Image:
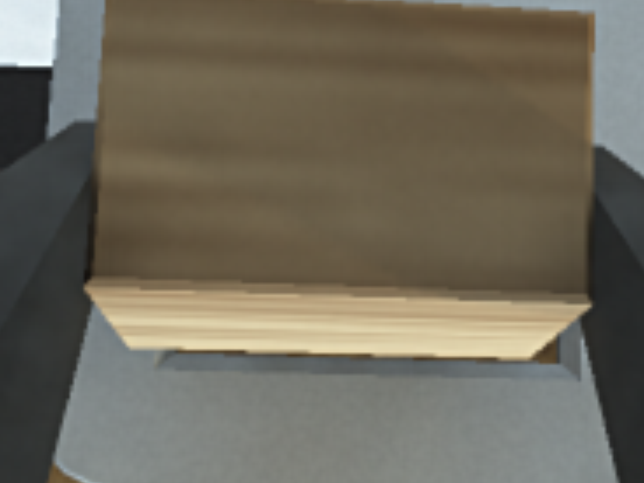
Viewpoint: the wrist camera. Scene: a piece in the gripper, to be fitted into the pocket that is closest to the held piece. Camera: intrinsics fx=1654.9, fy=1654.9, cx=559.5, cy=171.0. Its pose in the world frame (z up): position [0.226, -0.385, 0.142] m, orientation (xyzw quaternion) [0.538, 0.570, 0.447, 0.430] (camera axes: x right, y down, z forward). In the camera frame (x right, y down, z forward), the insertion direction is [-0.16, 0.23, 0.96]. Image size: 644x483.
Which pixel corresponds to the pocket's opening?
[376, 235]

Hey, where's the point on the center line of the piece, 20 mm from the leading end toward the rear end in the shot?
[343, 191]

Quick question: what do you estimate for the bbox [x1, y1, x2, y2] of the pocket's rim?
[174, 109, 565, 361]

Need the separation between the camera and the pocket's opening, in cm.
17.9 cm

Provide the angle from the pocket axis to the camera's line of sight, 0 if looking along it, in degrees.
11.2

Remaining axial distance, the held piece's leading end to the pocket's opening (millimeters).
Can't tell exactly when looking along the axis: about 6 to 25 mm. A look from the side would settle it.

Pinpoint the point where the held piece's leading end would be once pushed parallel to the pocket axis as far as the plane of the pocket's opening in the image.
[334, 249]

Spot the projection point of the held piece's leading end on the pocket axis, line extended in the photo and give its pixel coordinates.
[381, 218]

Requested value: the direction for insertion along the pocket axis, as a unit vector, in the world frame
[0.99, -0.11, 0.00]

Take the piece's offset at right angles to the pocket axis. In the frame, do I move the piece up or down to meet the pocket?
up

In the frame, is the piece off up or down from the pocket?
down

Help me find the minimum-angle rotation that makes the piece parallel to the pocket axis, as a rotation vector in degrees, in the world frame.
[0, 0, 0]
